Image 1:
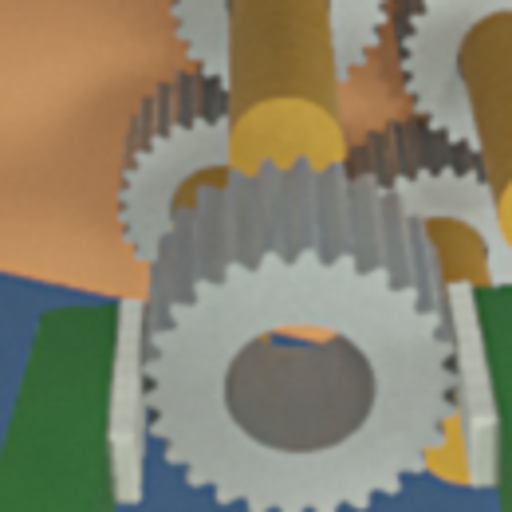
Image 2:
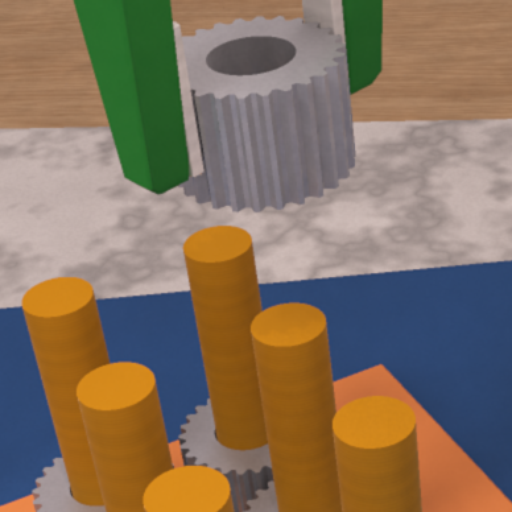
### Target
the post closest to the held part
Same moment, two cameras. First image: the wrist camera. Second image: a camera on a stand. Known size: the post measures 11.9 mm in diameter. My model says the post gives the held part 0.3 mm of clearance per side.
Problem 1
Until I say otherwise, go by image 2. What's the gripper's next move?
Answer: It's lined up and straight, so push it straight on.
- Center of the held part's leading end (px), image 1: (294, 287)
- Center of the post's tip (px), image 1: (285, 151)
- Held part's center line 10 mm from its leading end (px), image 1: (297, 345)
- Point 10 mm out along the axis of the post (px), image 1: (287, 195)
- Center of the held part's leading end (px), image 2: (265, 165)
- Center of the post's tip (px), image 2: (288, 324)
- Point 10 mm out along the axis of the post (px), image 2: (281, 270)
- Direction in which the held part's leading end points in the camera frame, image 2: [0.09, 0.79, 0.61]
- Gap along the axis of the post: 28.1 mm
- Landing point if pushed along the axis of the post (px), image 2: (287, 324)
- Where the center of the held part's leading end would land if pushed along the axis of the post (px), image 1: (288, 151)
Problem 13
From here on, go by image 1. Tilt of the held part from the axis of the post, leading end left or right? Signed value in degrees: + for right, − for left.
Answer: -0.1
